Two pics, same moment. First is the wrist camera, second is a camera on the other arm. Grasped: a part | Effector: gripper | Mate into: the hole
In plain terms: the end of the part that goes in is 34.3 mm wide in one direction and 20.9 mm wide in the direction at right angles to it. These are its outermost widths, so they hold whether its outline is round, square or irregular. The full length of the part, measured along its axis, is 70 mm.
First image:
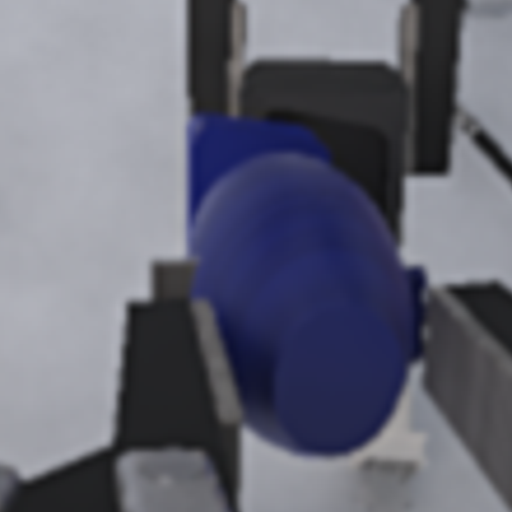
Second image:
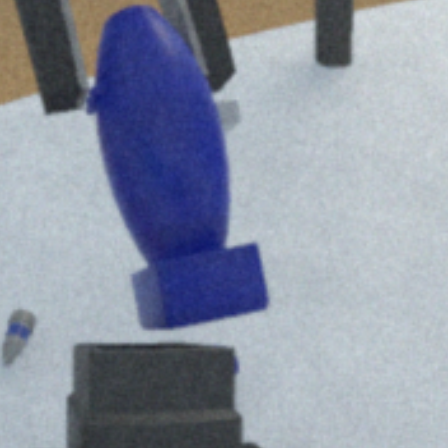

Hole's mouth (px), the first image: (321, 212)
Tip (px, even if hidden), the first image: (249, 214)
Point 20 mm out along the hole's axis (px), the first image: (324, 245)
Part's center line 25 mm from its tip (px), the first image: (272, 258)
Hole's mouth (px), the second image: (144, 345)
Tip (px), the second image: (198, 321)
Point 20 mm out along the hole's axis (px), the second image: (142, 250)
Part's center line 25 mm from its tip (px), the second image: (175, 206)
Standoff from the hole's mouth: 5.0 mm
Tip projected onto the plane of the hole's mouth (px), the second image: (199, 344)
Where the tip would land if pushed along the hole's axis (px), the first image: (250, 206)
